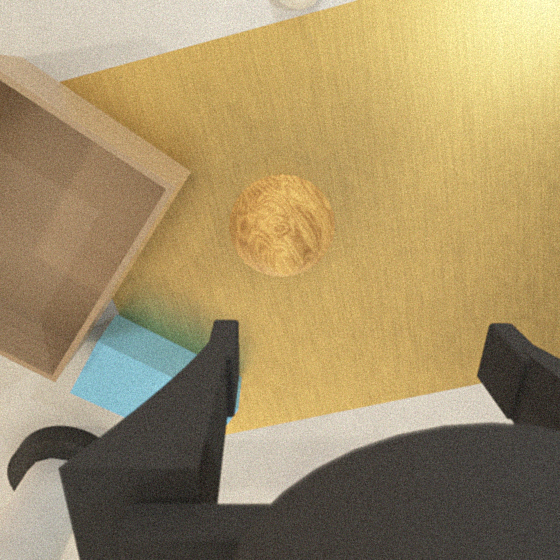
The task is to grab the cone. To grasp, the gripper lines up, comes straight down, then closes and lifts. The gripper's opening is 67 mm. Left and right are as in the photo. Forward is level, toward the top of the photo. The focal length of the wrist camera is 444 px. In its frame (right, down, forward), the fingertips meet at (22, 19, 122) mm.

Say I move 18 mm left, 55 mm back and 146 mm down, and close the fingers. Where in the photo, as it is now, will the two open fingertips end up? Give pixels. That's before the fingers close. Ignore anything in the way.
(228, 298) and (335, 299)

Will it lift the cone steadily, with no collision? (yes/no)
no

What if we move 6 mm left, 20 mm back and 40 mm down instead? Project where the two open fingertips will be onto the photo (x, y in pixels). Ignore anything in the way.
(233, 336) and (411, 338)

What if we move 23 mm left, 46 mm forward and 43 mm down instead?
(171, 153) and (379, 157)
